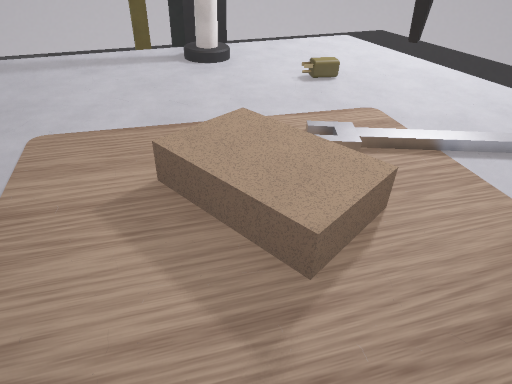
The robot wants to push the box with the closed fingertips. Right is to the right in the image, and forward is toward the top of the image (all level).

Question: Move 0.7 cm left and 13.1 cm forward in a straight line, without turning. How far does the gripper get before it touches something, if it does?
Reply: All the way
